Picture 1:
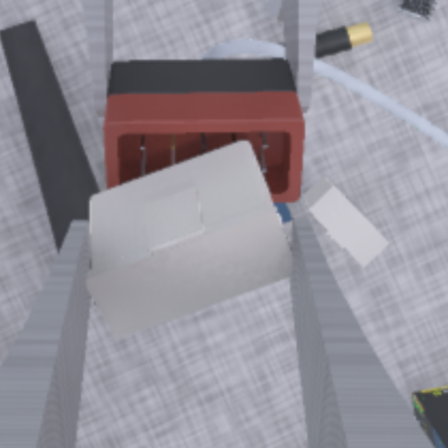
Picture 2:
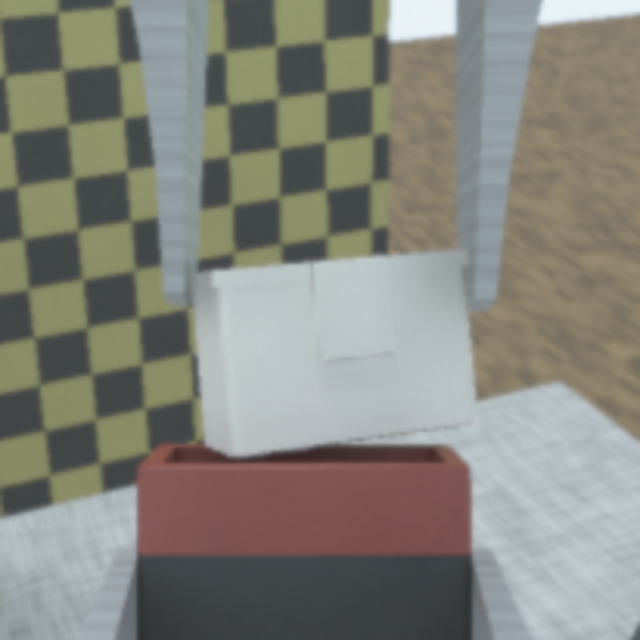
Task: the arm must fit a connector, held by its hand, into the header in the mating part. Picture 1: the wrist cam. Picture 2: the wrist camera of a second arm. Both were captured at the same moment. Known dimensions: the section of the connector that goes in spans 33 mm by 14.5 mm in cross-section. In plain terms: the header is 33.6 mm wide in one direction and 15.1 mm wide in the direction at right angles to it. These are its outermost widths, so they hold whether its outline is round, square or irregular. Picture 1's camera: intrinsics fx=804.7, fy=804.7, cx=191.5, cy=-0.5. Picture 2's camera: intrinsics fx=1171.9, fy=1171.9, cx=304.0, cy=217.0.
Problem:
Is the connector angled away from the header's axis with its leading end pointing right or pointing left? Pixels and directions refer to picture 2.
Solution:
right

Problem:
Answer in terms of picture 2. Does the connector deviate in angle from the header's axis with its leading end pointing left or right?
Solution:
right

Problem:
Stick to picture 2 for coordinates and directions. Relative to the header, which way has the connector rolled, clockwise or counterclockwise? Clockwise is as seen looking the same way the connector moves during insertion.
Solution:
counterclockwise

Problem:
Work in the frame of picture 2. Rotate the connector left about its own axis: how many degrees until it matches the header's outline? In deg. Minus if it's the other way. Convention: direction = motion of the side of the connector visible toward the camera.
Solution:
+20

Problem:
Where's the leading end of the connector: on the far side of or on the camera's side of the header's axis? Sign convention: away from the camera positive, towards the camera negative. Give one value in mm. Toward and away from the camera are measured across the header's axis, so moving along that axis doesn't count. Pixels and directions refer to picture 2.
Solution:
+6

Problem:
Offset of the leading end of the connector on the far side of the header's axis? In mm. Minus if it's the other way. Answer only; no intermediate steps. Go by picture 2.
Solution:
+6

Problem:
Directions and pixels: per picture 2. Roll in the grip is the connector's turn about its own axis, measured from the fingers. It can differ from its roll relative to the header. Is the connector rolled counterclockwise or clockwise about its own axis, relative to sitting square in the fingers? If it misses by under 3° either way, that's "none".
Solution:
counterclockwise

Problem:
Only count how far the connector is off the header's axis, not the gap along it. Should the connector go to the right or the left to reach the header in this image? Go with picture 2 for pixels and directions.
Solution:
The left

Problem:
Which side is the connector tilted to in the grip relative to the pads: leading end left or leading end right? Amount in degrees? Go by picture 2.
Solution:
6° right
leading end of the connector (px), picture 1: (180, 194)
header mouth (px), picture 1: (204, 164)
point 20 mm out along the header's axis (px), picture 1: (208, 235)
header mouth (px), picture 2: (304, 454)
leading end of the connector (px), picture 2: (341, 434)
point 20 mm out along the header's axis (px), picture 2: (304, 292)
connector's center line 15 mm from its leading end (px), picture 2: (330, 318)
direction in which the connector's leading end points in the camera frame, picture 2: [0.09, 0.99, -0.05]
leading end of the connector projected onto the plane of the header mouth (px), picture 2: (341, 448)
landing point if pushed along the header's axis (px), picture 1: (180, 189)

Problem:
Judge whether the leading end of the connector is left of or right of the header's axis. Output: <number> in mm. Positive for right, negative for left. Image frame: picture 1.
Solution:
-5

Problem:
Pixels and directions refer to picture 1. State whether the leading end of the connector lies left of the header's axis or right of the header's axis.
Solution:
left
